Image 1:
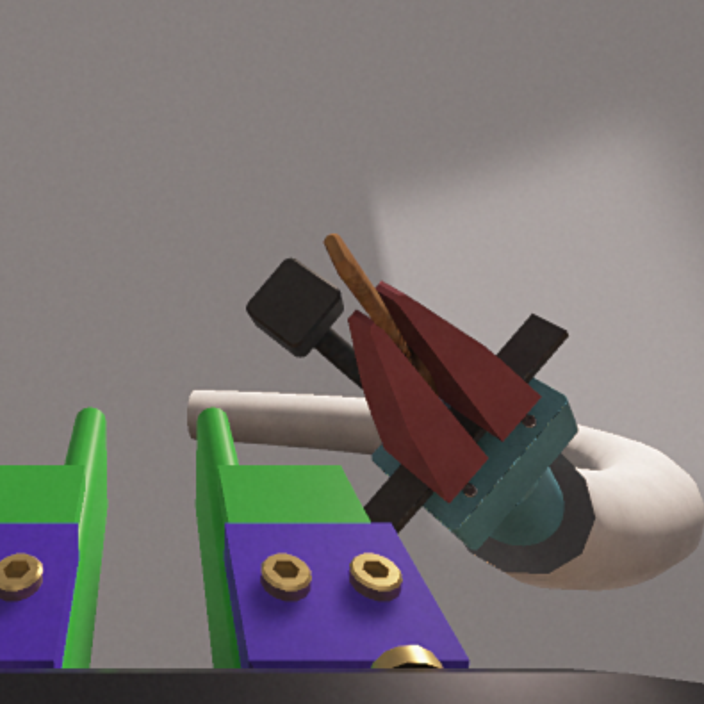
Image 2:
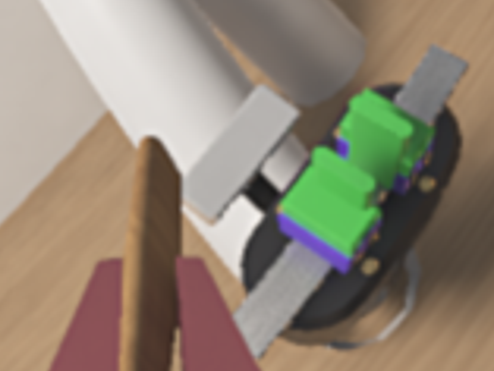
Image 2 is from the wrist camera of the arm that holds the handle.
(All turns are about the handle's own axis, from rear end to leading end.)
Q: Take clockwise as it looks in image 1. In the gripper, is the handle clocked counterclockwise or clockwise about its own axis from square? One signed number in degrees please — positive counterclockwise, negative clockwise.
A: -28

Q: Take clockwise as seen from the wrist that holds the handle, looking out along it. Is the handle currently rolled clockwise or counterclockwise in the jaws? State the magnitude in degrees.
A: counterclockwise, 28 deg

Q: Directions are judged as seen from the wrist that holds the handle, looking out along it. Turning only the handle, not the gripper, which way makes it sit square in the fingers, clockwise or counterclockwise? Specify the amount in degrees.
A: clockwise, 28 deg
